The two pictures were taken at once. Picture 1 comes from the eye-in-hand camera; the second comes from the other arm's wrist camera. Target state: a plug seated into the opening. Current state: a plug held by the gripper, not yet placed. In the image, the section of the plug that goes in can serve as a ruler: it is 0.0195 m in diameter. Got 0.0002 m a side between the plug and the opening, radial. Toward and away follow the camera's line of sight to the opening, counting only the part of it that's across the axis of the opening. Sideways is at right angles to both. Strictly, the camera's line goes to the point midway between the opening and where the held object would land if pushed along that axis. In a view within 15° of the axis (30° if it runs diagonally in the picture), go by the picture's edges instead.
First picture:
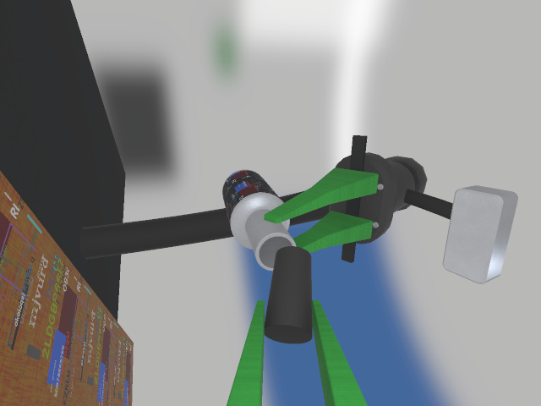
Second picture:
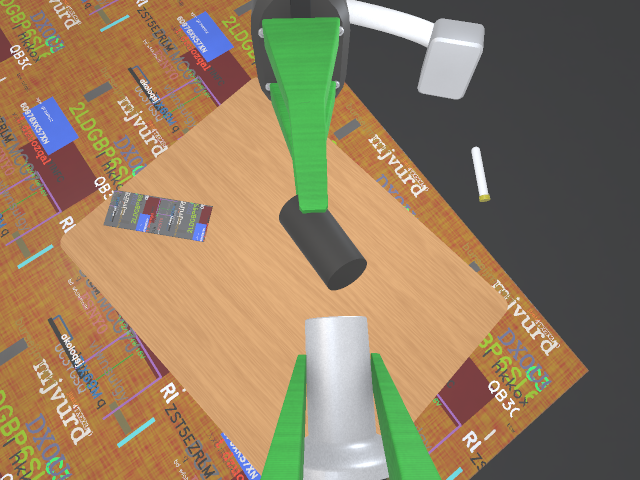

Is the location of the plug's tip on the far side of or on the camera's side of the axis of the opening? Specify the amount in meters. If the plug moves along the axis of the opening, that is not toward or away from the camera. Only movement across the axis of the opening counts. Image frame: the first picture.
camera's side, 0.002 m

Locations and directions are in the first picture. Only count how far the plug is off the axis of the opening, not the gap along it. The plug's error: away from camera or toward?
Toward the camera.
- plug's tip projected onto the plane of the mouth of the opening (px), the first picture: [285, 243]

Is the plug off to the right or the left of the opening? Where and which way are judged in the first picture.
It's off to the right.

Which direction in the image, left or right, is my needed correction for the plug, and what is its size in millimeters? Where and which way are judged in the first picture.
Left, 7 mm
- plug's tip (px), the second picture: [347, 274]
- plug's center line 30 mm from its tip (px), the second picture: [309, 223]

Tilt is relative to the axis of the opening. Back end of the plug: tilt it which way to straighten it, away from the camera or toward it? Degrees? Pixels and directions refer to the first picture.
Toward the camera, 18°

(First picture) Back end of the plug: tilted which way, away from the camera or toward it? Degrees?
Away from the camera, 18°
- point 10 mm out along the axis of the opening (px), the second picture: [334, 292]
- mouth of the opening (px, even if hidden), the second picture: [335, 318]
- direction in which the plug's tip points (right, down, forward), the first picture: [0.12, -0.72, 0.69]
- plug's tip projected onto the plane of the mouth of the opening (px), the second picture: [350, 317]
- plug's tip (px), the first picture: [293, 256]
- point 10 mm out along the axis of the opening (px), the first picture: [280, 261]
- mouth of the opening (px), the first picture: [276, 252]

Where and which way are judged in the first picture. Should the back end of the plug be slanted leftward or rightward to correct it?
It should be slanted rightward.

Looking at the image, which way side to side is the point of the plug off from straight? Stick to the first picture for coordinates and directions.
Right
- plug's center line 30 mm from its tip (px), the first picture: [289, 314]
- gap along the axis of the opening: 0.016 m
